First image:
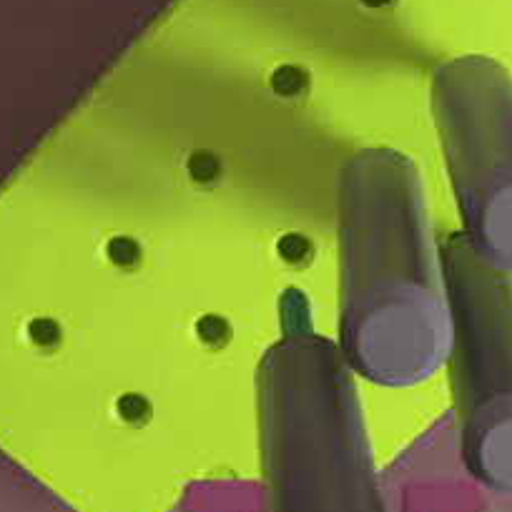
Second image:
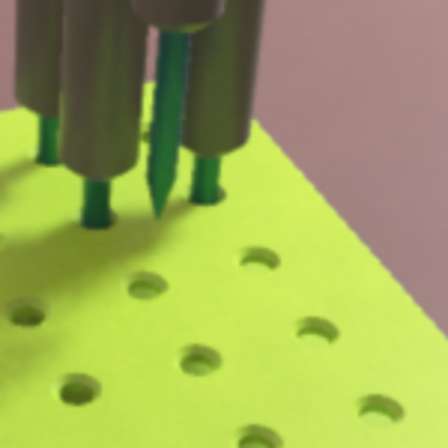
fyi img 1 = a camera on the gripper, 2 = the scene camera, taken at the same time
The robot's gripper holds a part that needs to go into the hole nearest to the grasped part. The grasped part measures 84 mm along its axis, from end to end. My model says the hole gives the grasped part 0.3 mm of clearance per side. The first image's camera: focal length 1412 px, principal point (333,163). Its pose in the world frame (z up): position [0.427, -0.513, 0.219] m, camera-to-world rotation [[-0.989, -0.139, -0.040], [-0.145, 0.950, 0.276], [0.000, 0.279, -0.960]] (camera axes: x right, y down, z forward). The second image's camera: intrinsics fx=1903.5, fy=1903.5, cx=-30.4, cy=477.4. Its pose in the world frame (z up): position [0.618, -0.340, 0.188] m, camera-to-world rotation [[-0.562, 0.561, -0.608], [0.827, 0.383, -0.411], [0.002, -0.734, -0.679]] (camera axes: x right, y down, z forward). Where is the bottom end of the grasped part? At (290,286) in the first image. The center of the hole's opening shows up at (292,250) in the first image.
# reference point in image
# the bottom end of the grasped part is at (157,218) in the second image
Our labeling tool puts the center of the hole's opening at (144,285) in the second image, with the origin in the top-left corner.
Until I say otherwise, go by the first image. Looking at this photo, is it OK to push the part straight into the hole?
Not yet. Swing the part's rear end 5° left, pivoting on its tip. Shift the part 1.1 mm closer to the camera. Then push it straight in.
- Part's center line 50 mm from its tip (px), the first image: (314,451)
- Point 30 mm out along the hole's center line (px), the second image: (158,103)
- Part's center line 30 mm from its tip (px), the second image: (176,16)
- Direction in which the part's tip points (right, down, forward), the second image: [-0.02, 0.79, 0.62]
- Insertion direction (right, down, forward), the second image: [0.00, 0.73, 0.68]
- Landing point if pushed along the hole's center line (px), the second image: (151,287)
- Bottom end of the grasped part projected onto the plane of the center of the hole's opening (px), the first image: (292,257)
